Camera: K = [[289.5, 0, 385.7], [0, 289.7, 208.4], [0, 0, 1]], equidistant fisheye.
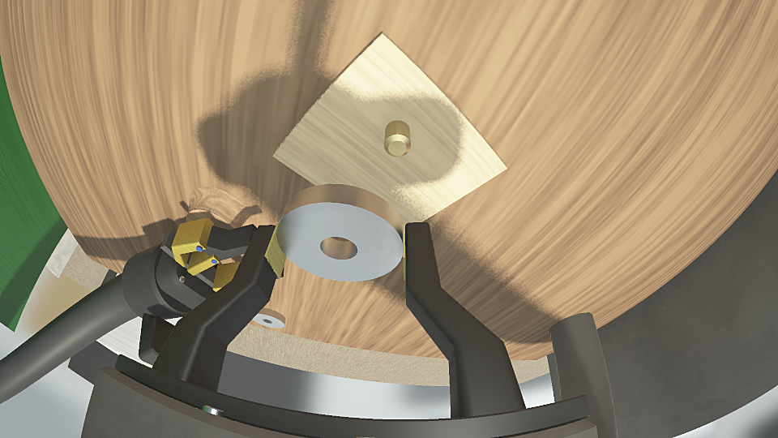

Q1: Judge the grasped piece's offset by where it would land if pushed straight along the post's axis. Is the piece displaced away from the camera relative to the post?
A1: Yes

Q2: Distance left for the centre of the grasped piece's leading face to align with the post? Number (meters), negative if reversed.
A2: -0.0186

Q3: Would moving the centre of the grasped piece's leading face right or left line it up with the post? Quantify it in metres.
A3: Right, 0.0186 m

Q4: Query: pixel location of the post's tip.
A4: (397, 148)

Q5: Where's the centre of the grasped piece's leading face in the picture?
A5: (342, 230)

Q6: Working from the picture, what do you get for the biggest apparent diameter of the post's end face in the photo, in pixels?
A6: 18 px

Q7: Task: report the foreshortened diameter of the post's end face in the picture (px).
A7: 15 px

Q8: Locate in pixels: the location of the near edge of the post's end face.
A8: (398, 140)

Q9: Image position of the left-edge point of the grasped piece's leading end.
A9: (283, 223)

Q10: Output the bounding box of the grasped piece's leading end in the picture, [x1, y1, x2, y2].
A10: [283, 183, 403, 264]

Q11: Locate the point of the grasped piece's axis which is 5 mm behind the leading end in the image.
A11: (340, 240)

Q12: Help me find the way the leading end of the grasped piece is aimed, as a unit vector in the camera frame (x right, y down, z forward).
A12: [0.04, -0.71, 0.70]

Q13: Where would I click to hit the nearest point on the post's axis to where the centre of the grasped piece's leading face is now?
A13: (396, 213)

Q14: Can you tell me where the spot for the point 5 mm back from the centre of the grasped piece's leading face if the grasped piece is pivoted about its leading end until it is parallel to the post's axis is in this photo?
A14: (340, 240)

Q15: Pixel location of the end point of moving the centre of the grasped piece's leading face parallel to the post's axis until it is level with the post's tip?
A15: (354, 164)
